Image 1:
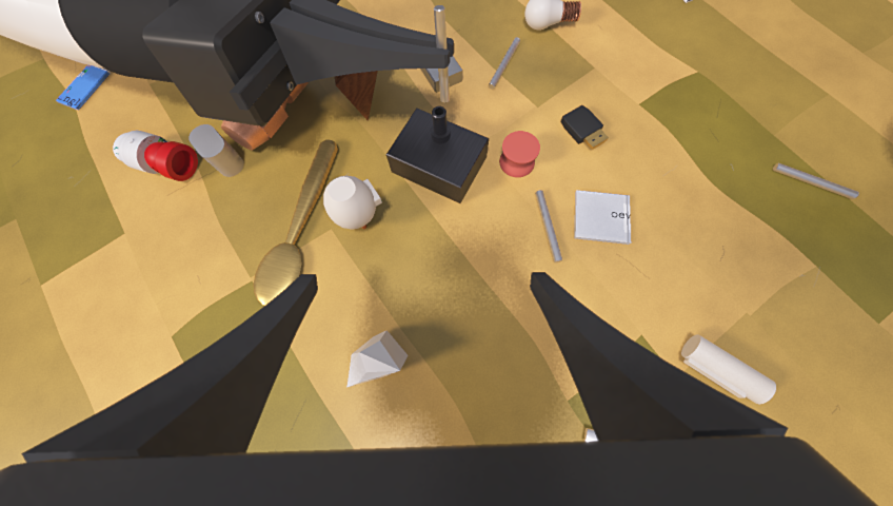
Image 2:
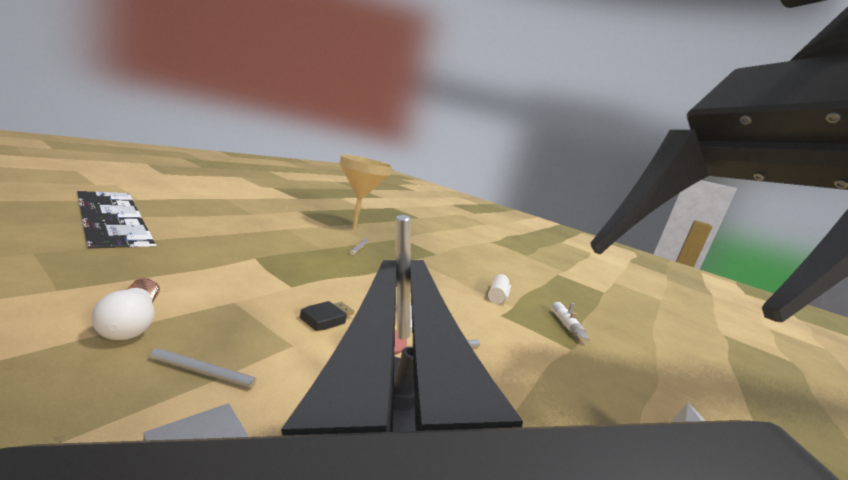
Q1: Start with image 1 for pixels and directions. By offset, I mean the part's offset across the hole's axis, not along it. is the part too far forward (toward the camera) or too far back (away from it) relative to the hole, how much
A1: too far back, 4 mm

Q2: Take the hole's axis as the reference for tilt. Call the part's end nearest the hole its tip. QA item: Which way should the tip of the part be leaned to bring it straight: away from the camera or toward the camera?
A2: The tip should be leaned 14° away from the camera.

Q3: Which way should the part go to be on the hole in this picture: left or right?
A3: left

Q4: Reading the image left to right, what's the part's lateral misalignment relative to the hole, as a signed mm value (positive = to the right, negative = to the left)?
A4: +4 mm
